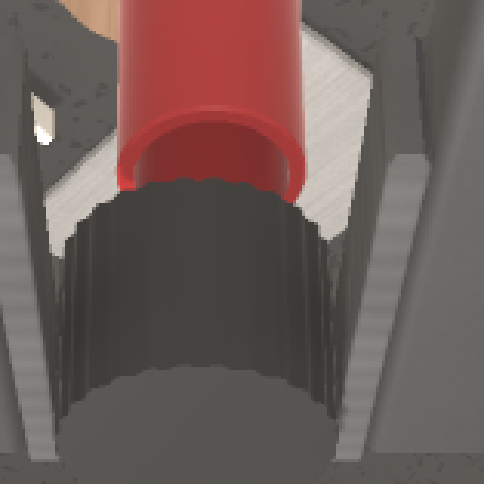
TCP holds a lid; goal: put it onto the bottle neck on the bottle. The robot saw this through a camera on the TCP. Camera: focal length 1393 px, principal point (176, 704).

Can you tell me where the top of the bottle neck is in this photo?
(211, 179)

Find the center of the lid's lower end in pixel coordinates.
(195, 272)

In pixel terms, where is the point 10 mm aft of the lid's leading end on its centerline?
(196, 385)

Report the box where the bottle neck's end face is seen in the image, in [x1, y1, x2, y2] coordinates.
[116, 107, 306, 242]

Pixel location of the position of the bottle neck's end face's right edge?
(306, 177)

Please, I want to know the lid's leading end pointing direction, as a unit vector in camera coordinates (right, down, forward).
[0.00, -0.94, 0.35]

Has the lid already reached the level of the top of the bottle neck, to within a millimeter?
No

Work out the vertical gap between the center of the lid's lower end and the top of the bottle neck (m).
0.011

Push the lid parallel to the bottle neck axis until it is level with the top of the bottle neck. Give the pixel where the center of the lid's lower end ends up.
(194, 157)

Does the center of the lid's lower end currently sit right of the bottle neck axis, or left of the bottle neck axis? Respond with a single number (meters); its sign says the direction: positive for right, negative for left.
-0.001

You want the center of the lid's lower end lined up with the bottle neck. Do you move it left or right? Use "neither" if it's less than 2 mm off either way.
neither

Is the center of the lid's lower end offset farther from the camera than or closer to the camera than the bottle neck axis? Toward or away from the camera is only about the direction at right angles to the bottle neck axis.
Closer

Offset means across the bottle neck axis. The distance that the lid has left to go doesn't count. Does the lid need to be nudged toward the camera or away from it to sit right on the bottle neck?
Away from it
